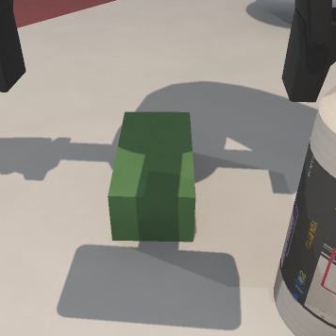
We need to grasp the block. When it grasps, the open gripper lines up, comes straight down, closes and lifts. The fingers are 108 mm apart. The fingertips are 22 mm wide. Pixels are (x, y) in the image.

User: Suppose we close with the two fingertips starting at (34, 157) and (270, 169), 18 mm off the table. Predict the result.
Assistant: It's held firmly, and lifts cleanly.
